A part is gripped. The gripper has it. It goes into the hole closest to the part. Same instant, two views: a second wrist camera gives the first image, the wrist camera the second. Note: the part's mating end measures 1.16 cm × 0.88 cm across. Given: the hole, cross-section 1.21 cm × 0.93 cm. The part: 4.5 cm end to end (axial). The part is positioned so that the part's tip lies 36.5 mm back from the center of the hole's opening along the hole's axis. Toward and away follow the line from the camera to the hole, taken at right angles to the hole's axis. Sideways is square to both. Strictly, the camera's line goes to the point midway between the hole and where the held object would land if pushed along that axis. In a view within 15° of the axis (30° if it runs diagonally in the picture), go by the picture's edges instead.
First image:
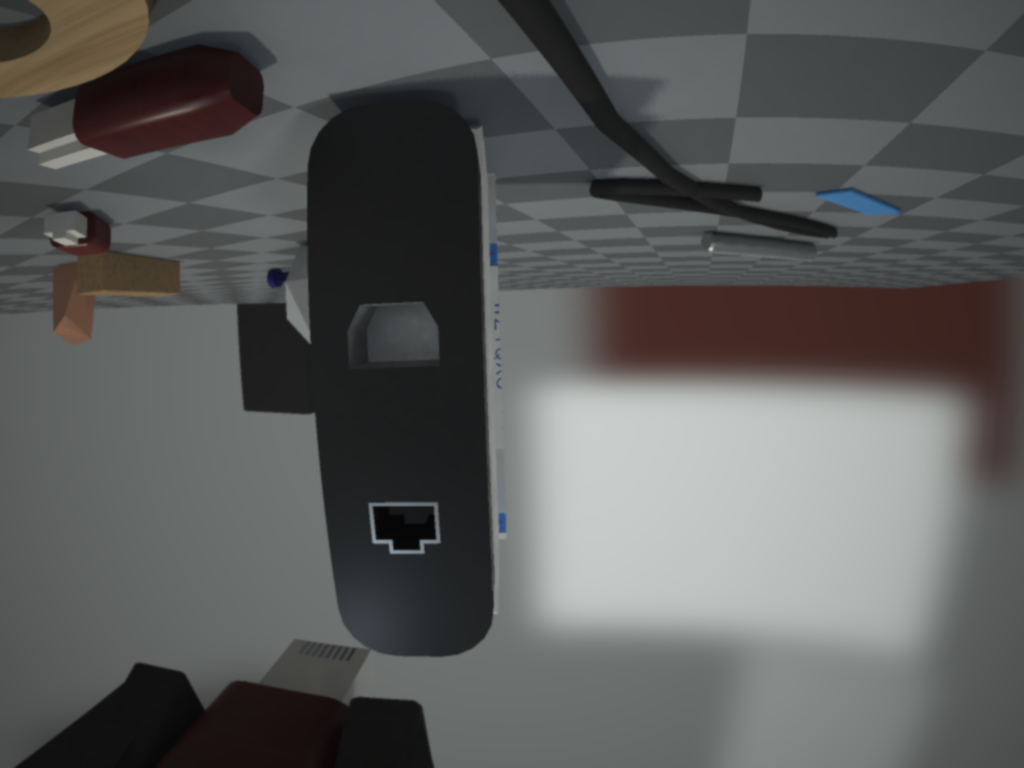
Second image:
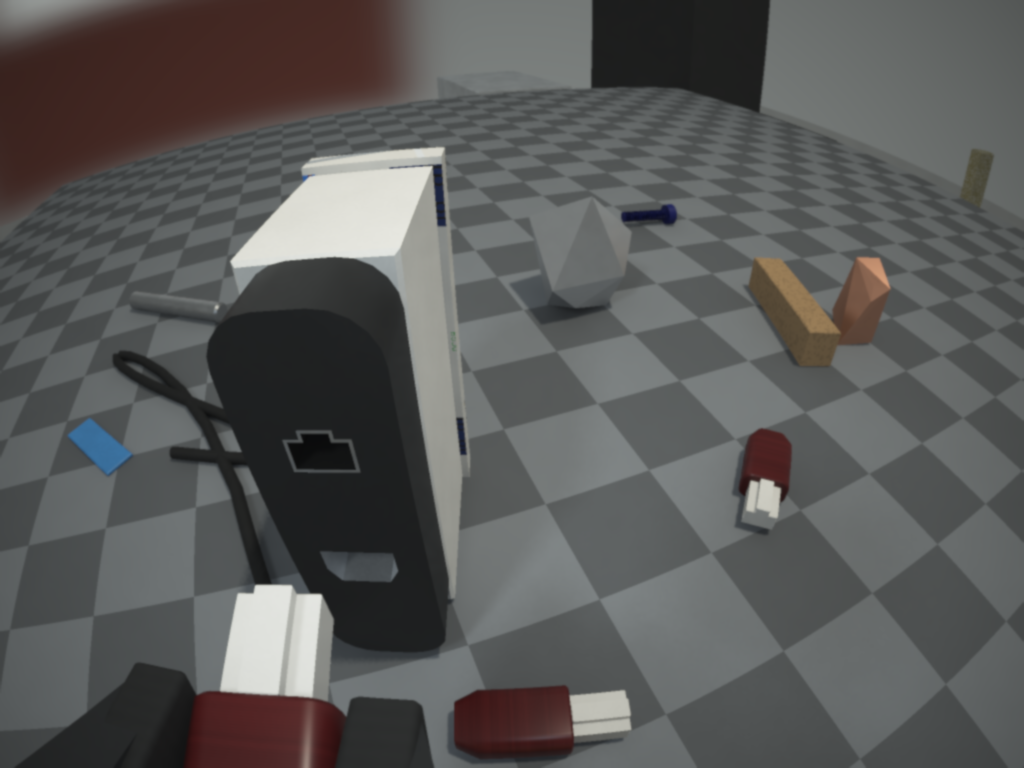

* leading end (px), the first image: [335, 662]
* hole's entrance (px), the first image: [404, 523]
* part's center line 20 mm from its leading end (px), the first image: [279, 750]
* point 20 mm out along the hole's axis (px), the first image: [384, 566]
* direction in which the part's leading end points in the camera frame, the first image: [0.07, -0.10, 0.99]
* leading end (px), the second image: [286, 605]
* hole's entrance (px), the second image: [321, 456]
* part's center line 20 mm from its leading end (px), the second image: [269, 749]
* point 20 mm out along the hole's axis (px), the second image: [295, 542]
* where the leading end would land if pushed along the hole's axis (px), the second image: [338, 423]
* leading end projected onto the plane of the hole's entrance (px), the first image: [382, 560]
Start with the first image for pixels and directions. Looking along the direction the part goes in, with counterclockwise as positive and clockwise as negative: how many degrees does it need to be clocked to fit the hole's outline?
1.8°
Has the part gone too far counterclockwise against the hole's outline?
No
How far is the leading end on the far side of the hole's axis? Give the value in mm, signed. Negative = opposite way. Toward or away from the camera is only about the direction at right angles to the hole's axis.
9.4
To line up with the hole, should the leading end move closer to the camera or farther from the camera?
closer
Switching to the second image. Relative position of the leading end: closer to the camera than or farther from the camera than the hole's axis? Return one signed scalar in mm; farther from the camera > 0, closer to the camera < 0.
-9.4
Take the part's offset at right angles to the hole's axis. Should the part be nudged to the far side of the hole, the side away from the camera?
Yes
